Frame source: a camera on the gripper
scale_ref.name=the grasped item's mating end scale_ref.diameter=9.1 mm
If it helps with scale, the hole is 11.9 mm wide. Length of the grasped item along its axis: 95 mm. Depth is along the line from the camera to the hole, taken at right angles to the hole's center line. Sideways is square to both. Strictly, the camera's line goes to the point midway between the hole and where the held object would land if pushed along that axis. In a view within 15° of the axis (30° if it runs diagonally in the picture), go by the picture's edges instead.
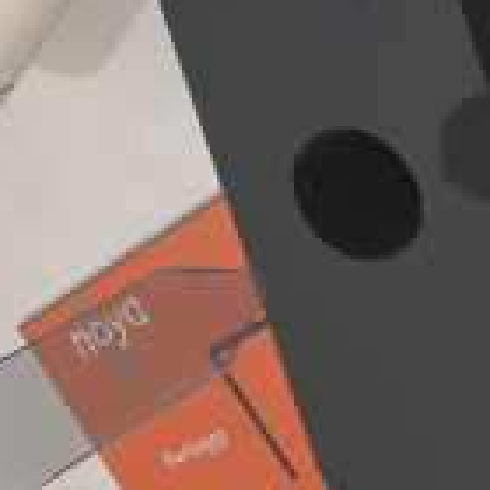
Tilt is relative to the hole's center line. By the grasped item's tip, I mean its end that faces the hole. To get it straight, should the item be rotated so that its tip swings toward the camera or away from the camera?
Away from the camera
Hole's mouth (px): [355, 194]
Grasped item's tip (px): [256, 282]
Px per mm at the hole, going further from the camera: 9.7
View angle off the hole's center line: 38°
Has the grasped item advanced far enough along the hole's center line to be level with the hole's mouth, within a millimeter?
No
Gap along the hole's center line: 1.6 cm
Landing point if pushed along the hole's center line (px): [362, 212]
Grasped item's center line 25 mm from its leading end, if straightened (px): [57, 414]
